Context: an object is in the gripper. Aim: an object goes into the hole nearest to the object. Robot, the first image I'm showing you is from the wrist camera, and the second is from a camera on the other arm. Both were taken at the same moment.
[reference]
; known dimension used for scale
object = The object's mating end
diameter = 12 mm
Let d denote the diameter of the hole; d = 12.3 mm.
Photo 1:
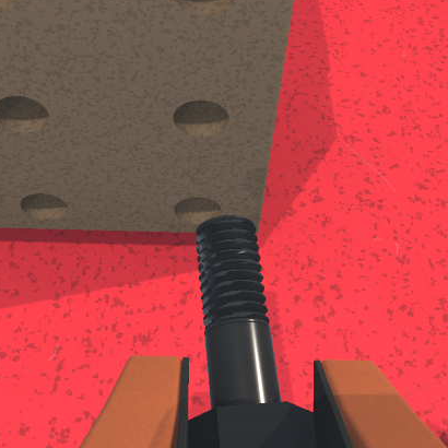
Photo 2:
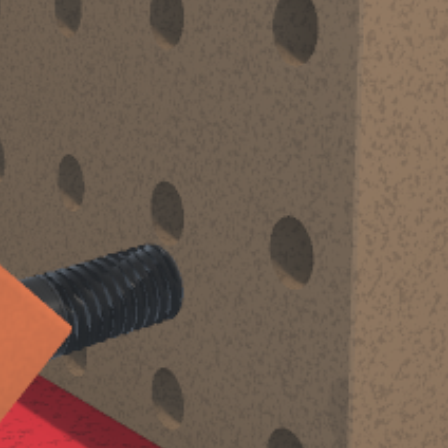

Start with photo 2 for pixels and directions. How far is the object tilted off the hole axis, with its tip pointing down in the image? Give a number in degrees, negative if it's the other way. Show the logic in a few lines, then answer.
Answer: Tip at (161, 280)
10 mm back along its center line: (103, 298)
If it were straight, that would be at (99, 290)
The difference has a component of 9.0 px down in the image
At about 7.01 px/mm, that's 9.0 / 7.01 = 1.3 mm
Its tail end leans asin(1.3 / 10) = 7° that way, so its tip points up in the image
Answer: -7

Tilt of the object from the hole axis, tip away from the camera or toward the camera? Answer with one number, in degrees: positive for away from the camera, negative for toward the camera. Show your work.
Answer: Tip at (161, 280)
10 mm back along its center line: (103, 298)
If it were straight, that would be at (99, 290)
The difference has a component of 2.1 px toward the camera
At about 3.21 px/mm, that's 2.1 / 3.21 = 0.7 mm
Its tail end leans asin(0.7 / 10) = 4° that way, so its tip points away from the camera
Answer: +4

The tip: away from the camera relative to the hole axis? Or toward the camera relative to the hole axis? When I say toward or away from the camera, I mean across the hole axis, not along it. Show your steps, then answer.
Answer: Photo 2: tip at (161, 280), hole at (291, 252)
Photo 1: tip at (225, 227), hole at (200, 118)
Let g be the gap along the axis, d the offset away from photo 2's camera, and s the offset downward in photo 2
s ≈ 1.3 mm
In photo 2 it looks 19.6 mm out along the axis: 0.82 g + 0.58 d = 19.6
In photo 1 it looks 4.9 mm across the axis (right is positive): -0.97 d + 0.26 s = 4.9
Solving: g = 27.2 mm, d = -4.7 mm
Answer: toward
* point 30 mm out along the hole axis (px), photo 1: (199, 239)
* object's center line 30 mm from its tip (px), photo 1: (244, 395)
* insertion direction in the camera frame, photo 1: [0.02, -0.71, 0.70]
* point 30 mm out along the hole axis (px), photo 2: (128, 276)
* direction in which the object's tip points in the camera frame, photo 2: [0.69, -0.22, 0.69]
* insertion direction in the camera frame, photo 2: [0.75, -0.10, 0.65]
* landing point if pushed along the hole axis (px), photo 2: (309, 258)
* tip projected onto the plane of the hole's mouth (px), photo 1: (223, 118)
